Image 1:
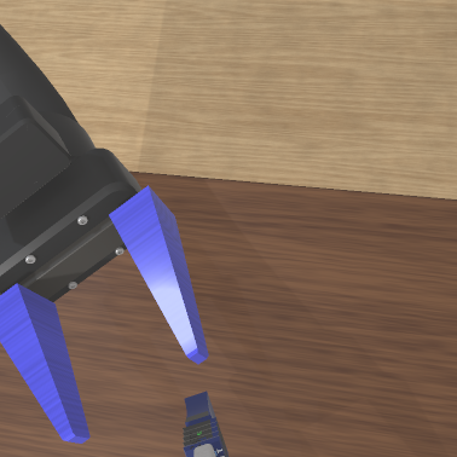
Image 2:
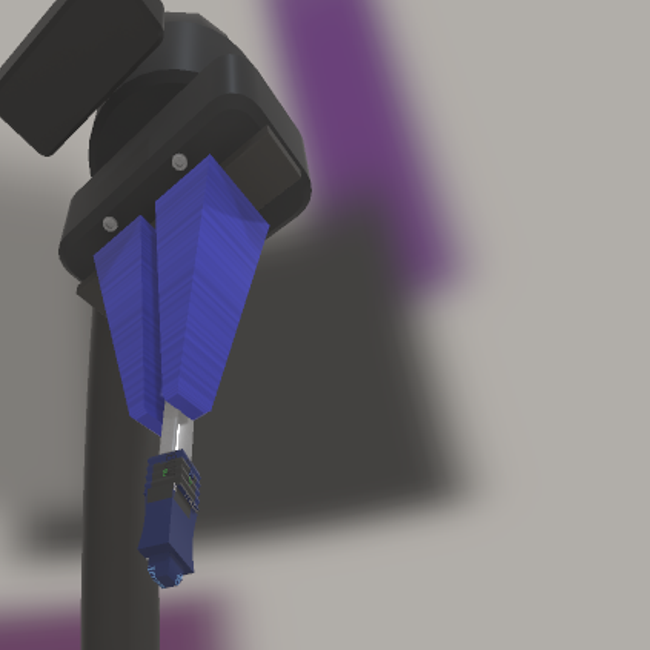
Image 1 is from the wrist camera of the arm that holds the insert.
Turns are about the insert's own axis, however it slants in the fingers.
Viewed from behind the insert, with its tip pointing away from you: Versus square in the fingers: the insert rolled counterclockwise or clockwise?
Counterclockwise
